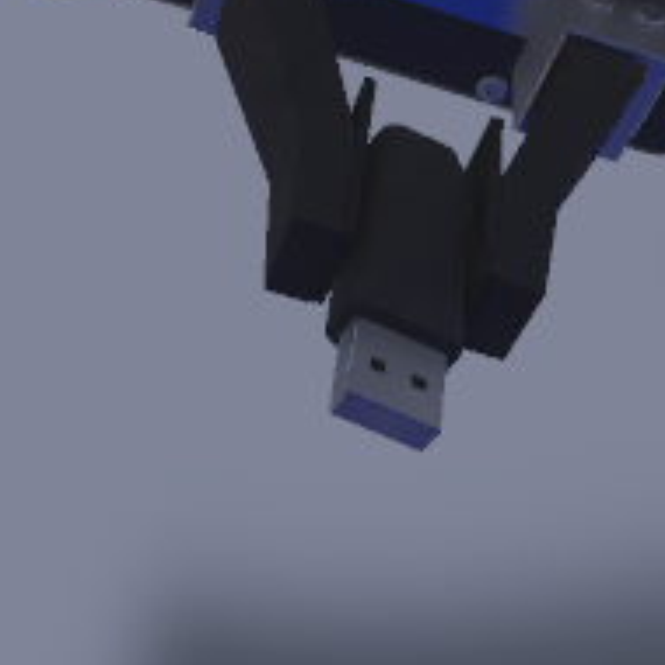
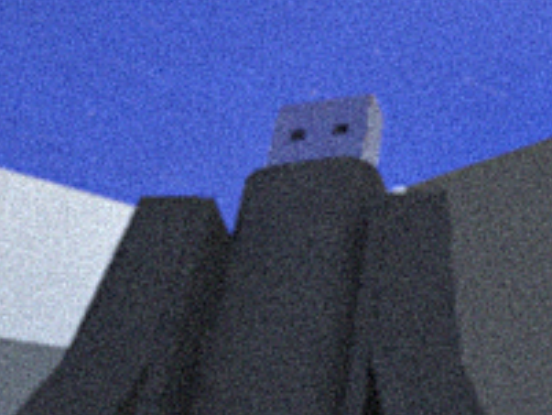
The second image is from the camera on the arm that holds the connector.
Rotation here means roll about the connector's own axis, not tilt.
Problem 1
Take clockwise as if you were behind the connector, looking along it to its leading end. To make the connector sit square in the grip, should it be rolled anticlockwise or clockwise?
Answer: clockwise

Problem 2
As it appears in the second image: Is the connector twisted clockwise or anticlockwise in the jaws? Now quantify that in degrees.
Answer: anticlockwise, 10 deg

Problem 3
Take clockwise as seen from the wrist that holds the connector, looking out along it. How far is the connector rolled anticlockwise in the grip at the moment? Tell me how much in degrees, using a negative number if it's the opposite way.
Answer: 10
